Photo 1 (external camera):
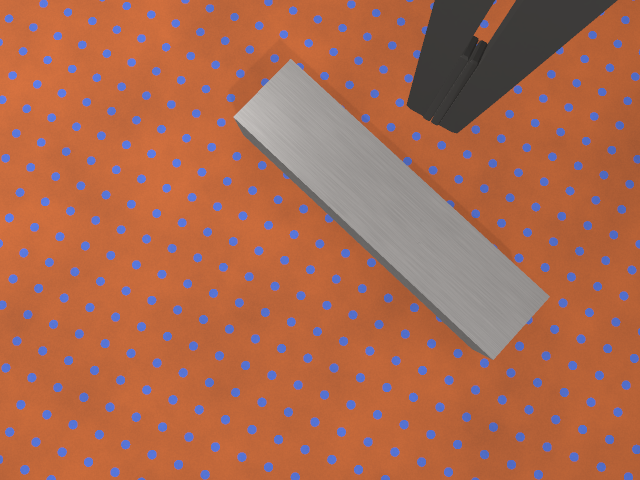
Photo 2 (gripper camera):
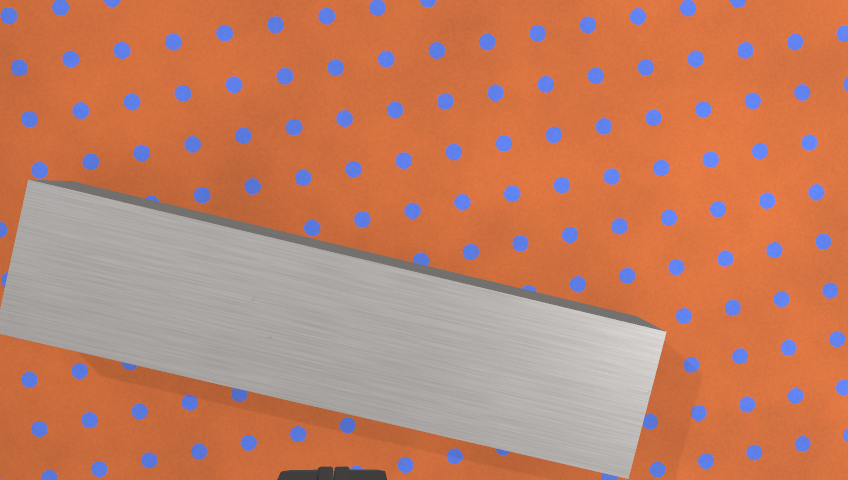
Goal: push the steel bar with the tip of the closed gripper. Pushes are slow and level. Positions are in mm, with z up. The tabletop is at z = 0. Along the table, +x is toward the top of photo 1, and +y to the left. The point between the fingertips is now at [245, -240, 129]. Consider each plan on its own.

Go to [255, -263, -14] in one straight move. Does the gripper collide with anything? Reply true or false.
true

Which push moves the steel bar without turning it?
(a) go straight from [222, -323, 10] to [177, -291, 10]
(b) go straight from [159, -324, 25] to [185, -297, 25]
(b)

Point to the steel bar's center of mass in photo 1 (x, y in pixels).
[384, 209]
